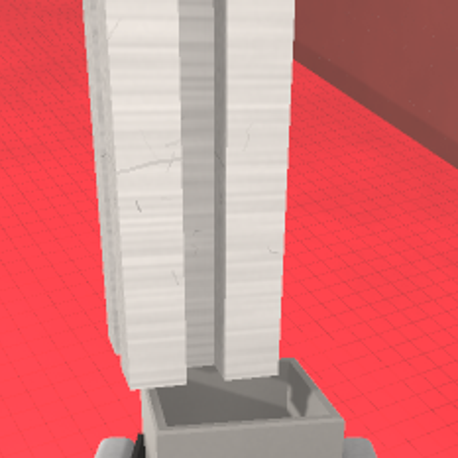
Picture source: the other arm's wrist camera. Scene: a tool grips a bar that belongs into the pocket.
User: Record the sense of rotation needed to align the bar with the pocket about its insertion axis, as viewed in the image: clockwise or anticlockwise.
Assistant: clockwise
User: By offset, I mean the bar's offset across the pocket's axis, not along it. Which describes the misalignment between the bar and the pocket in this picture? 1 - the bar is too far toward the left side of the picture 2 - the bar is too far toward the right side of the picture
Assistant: 1
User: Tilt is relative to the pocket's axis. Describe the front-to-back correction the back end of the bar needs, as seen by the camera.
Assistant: Leaning away from the camera
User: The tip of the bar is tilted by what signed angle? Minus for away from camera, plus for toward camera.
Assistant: -2.4°
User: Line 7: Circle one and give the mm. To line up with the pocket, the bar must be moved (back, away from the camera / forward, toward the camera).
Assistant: Forward, toward the camera, 4 mm
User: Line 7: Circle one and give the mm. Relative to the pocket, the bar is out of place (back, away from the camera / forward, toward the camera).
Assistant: Back, away from the camera, 4 mm
